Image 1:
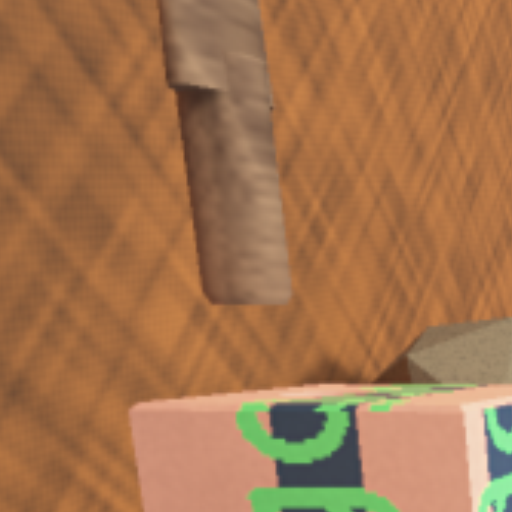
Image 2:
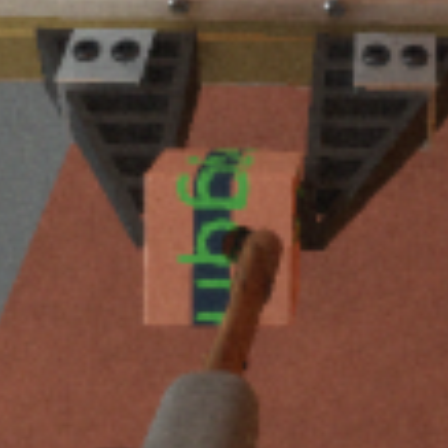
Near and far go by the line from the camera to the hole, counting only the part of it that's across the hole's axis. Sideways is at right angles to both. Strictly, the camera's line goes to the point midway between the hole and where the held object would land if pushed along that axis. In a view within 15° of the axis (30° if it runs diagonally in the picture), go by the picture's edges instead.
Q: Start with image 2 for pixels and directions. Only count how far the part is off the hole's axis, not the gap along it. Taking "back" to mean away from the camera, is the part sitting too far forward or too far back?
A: too far forward

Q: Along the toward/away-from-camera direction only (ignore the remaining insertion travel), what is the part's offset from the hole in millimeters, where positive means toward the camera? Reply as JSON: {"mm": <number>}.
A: {"mm": 3.7}

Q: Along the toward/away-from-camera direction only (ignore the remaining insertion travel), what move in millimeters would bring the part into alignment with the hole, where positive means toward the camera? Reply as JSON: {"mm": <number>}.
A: {"mm": -3.7}

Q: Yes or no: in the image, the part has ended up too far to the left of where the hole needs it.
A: No
